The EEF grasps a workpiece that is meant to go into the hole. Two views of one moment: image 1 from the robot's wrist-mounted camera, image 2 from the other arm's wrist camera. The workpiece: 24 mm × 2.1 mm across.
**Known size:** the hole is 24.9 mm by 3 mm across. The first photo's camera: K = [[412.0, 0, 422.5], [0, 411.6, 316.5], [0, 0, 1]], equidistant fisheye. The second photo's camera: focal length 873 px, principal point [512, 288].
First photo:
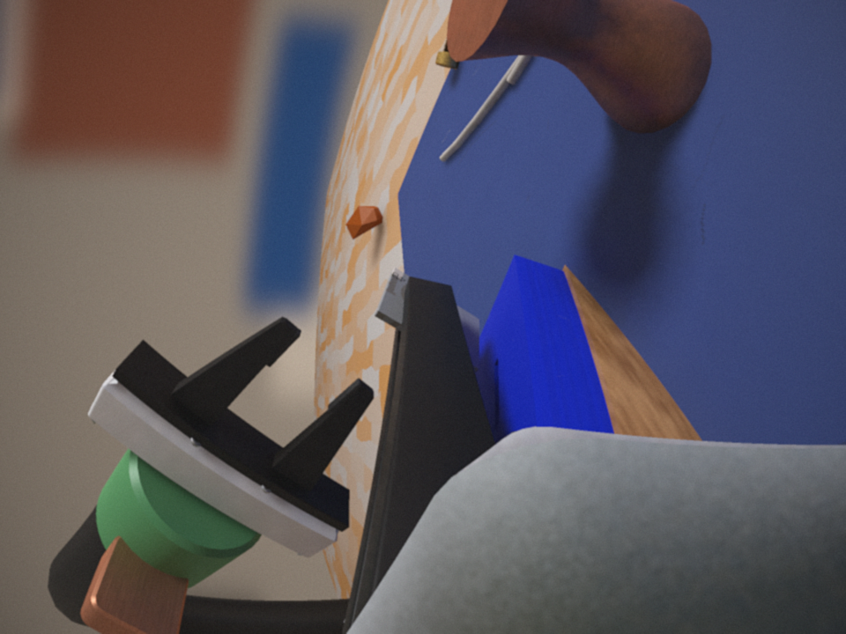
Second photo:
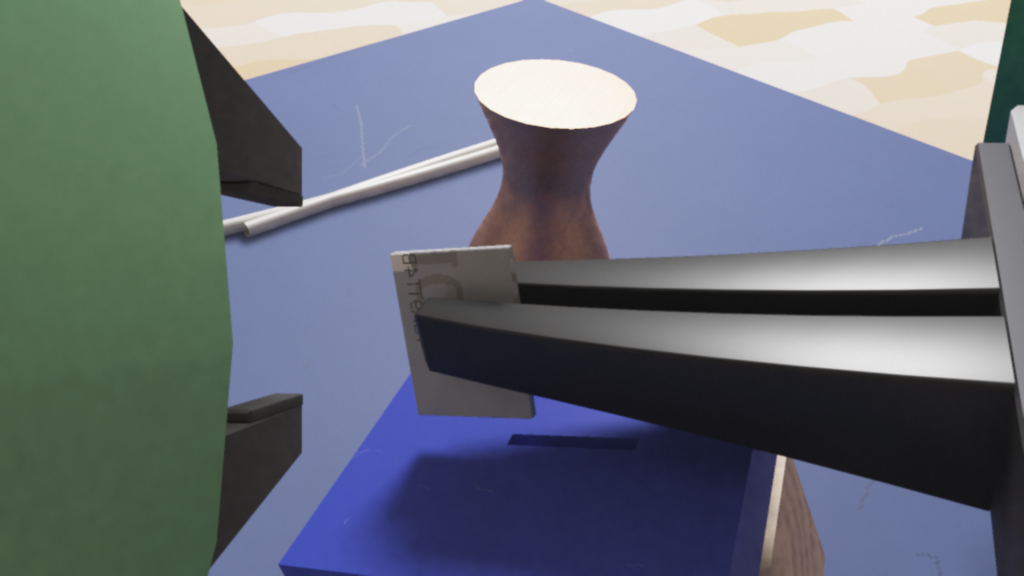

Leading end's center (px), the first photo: [477, 344]
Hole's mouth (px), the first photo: [496, 390]
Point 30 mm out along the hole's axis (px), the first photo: [387, 360]
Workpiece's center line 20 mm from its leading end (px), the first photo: [421, 310]
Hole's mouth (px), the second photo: [571, 441]
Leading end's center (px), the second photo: [475, 415]
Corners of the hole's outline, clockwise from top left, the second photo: [512, 433], [639, 438], [635, 450], [506, 444]
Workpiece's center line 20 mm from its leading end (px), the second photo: [459, 313]
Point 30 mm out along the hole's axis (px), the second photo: [529, 305]
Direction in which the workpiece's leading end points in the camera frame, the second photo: [0.14, 0.96, 0.22]
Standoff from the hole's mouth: 5.8 mm
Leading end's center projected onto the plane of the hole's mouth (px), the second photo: [484, 438]
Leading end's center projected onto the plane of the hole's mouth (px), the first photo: [495, 349]
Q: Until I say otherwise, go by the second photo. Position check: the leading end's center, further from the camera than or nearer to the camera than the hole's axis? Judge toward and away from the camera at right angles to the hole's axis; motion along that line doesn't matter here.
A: Further
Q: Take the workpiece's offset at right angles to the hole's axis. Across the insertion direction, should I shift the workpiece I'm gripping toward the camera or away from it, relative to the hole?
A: I should shift it toward the camera.
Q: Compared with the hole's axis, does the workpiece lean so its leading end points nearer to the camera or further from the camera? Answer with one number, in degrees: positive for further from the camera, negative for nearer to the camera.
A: -15
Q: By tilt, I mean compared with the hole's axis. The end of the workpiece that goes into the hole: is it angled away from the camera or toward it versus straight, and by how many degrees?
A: Toward the camera, 15°
